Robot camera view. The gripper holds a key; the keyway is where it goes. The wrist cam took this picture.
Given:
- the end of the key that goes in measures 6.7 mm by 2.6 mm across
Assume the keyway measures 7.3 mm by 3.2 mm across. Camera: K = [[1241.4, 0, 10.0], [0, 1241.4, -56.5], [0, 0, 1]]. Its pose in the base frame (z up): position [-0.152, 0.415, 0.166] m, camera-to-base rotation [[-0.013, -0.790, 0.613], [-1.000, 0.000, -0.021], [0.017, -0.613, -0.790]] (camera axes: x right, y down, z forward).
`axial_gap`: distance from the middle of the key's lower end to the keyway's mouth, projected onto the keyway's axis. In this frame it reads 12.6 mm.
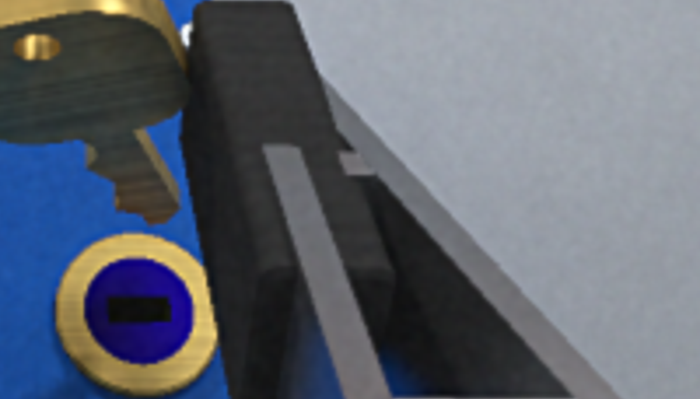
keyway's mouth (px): [139, 309]
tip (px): [156, 213]
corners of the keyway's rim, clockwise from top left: [106, 296], [169, 296], [172, 322], [108, 323]
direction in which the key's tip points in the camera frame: [0.34, 0.56, 0.76]
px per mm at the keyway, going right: 8.9
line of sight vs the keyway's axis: 22°
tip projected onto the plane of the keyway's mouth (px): [144, 260]
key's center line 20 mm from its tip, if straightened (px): [179, 121]
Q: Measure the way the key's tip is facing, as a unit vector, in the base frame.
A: [0.02, -0.36, -0.93]
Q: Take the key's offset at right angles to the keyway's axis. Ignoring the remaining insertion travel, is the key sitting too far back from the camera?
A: Yes.
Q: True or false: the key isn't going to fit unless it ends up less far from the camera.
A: True
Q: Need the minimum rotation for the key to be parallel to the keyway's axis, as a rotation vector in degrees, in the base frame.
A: [21, 1, 0]
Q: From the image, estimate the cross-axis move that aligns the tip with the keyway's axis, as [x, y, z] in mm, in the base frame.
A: [-5.9, 1.1, 0.0]
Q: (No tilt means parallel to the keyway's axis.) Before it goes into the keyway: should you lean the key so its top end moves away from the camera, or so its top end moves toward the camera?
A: away
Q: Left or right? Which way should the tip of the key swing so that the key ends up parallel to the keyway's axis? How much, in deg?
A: 20° left
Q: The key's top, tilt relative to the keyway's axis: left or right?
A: left
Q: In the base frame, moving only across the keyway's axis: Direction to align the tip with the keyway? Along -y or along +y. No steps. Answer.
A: +y
